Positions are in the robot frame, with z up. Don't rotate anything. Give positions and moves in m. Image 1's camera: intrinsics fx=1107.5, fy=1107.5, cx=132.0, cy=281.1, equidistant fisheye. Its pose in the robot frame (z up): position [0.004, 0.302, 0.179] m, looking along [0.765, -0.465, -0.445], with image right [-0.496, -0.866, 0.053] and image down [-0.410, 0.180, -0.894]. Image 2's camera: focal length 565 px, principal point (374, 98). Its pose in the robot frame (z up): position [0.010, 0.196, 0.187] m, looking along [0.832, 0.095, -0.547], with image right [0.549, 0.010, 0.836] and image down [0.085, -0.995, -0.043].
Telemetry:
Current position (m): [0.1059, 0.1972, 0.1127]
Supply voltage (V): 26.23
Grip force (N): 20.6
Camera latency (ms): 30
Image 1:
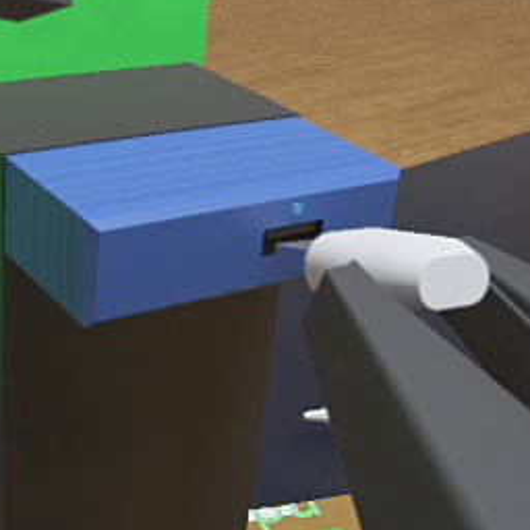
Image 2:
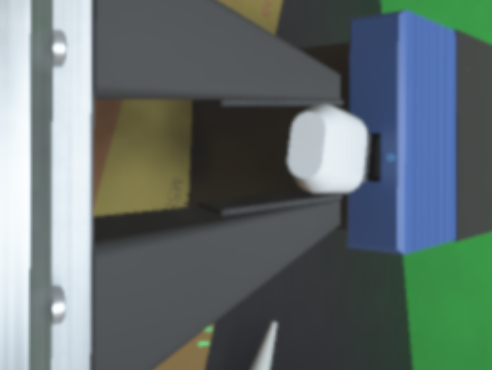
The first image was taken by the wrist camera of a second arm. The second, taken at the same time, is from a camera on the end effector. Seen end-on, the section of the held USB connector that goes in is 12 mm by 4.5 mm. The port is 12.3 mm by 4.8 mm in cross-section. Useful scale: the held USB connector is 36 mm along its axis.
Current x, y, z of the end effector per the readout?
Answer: [0.1059, 0.1972, 0.1127]
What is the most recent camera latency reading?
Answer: 30 ms
